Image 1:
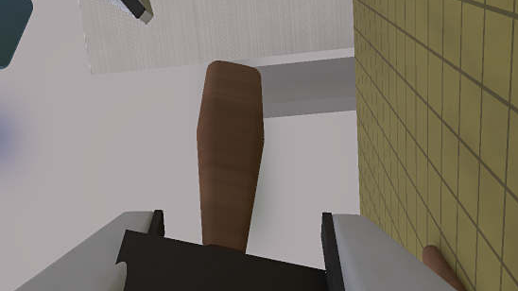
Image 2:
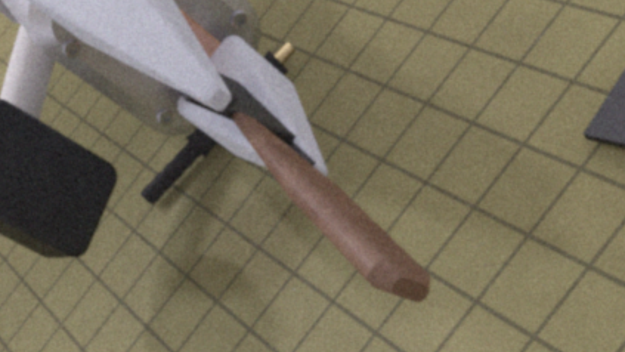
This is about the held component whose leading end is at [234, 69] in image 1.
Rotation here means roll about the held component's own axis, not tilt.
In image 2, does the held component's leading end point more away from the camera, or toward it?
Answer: Toward
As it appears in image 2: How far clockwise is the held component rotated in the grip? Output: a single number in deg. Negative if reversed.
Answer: -14
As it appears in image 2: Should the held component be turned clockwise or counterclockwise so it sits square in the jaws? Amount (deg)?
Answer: Clockwise, 14 degrees
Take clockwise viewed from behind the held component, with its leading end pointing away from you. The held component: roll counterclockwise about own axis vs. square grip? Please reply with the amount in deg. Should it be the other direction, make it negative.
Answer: -14
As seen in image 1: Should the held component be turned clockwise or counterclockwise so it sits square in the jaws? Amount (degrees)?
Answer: Counterclockwise, 14 degrees
